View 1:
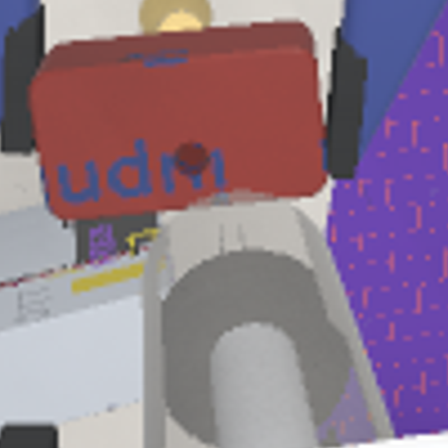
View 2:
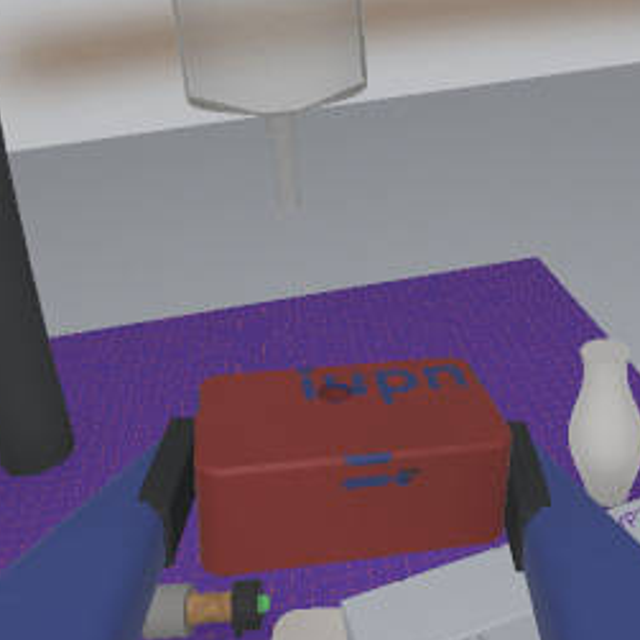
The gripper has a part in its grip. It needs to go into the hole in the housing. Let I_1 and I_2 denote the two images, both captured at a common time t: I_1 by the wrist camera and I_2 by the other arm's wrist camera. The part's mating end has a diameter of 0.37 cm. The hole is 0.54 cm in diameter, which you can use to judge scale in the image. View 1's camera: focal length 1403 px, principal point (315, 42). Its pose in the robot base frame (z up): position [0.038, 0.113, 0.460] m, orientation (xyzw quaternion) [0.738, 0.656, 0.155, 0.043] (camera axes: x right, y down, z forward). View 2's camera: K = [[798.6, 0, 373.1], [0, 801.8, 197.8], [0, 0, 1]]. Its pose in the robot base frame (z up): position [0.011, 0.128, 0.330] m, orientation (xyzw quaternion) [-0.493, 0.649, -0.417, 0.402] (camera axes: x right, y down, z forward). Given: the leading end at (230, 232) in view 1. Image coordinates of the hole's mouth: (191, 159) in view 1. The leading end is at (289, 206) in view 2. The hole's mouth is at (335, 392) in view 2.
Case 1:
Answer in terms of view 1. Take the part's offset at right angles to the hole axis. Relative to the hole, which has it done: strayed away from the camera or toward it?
toward

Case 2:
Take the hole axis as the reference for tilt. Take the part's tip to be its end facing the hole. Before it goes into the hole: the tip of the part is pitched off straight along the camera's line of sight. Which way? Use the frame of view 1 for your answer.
Away from the lens

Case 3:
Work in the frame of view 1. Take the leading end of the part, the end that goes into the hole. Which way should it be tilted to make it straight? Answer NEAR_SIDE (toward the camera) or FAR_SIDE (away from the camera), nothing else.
NEAR_SIDE

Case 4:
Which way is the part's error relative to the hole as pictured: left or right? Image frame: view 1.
Right
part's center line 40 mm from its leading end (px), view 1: (256, 381)
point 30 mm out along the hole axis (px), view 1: (179, 243)
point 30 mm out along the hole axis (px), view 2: (337, 194)
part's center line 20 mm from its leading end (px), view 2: (273, 53)
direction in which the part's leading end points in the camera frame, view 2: [0.06, 0.93, 0.35]
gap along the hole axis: 28.7 mm
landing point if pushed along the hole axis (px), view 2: (291, 396)
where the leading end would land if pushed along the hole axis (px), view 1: (234, 154)
